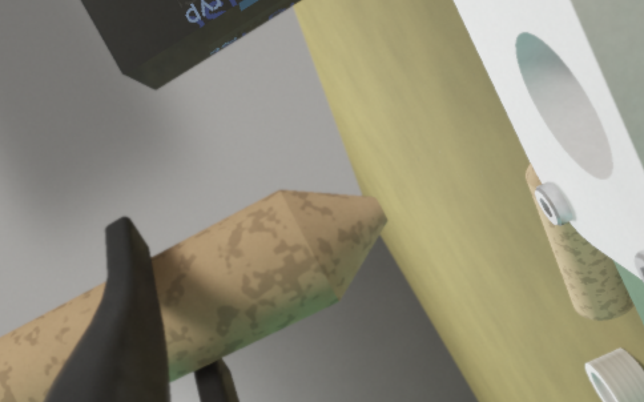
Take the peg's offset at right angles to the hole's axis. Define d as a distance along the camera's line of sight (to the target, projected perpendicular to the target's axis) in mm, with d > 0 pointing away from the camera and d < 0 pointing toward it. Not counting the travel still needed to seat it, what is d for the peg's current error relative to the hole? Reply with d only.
6.6
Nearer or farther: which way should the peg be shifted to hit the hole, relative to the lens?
Nearer
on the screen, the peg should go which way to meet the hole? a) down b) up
b
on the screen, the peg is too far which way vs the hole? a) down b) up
a
